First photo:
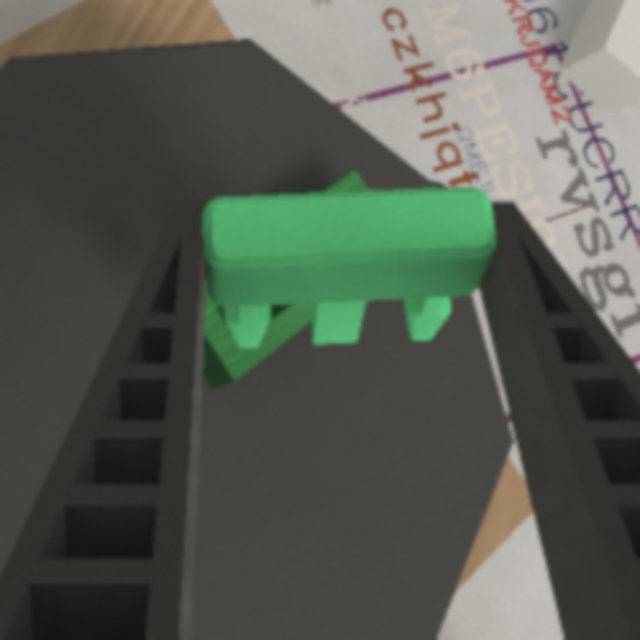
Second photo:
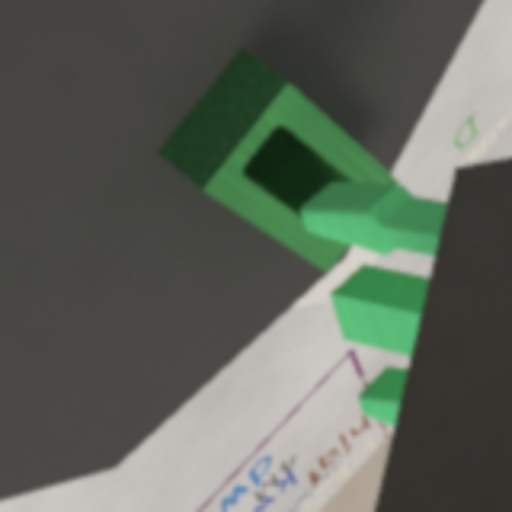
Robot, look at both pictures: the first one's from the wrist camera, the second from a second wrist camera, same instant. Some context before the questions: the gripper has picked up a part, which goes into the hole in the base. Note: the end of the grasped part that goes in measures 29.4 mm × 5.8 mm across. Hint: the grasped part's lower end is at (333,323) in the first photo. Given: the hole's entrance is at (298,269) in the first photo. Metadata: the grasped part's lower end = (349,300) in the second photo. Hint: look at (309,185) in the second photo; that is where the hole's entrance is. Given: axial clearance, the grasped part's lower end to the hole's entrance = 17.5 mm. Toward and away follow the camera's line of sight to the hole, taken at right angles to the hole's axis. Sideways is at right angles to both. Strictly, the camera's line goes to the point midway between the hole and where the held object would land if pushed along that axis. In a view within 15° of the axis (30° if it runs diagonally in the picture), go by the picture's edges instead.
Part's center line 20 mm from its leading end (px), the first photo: (341,273)
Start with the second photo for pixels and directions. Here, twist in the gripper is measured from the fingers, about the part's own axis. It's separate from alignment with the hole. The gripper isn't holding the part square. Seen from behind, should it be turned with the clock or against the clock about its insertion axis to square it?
It should be turned with the clock.
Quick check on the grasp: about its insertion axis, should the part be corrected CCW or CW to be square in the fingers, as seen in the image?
CW
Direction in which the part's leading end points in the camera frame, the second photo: [-0.78, -0.09, 0.62]
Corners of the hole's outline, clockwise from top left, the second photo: (279,120), (371,196), (335,242), (238,172)
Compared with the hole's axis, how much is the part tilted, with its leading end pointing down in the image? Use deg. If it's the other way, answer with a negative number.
20
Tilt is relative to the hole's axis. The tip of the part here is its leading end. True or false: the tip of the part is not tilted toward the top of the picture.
True
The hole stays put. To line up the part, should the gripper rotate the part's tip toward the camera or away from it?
Rotate the tip 19° toward the camera.
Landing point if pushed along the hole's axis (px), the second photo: (236,207)
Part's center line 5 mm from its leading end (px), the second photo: (386,309)
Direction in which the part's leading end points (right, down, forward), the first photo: [0.00, 0.50, 0.87]
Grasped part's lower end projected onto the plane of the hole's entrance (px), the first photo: (273,346)
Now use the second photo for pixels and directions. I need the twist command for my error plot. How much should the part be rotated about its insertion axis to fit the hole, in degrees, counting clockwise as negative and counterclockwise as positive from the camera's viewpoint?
36°
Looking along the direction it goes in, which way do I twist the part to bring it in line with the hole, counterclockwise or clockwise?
Twist it 36° counterclockwise.
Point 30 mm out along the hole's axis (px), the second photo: (504,339)
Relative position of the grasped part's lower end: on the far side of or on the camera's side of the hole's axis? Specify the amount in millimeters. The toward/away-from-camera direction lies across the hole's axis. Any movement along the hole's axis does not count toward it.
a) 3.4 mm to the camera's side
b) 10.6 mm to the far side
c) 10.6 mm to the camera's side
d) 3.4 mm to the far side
c
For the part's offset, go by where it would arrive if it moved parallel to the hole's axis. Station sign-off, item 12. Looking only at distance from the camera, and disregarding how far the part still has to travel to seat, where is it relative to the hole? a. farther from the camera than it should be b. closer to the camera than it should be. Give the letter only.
b
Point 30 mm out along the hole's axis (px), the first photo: (405,219)
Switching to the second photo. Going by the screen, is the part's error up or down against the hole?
The error is down on the screen.
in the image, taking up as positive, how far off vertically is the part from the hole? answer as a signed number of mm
-7.1 mm
